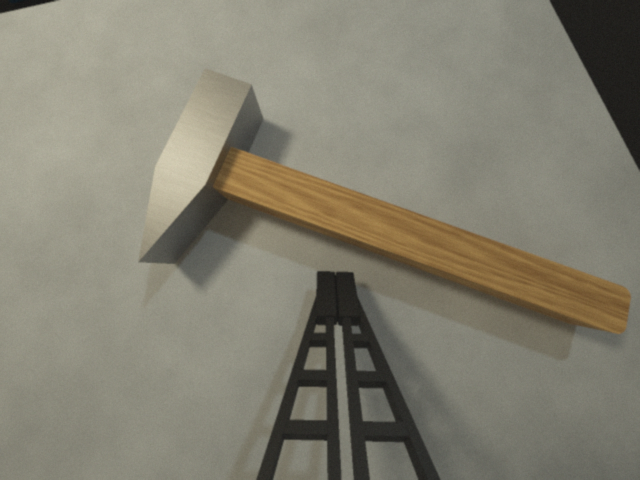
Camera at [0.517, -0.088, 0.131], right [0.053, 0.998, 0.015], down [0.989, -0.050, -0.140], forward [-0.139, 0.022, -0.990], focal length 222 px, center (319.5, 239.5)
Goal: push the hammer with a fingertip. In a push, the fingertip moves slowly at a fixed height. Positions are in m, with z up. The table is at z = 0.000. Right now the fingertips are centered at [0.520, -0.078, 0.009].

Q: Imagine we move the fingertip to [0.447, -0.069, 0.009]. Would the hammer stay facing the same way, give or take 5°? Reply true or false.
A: false
